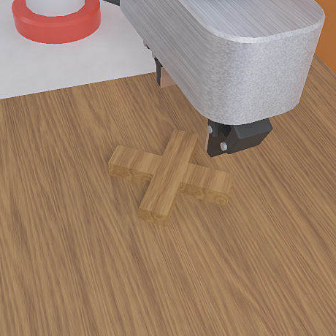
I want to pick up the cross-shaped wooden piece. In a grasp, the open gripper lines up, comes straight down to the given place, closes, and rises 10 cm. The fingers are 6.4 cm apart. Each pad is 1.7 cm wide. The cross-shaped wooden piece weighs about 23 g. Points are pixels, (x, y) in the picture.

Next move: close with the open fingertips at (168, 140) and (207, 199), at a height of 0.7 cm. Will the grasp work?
No.
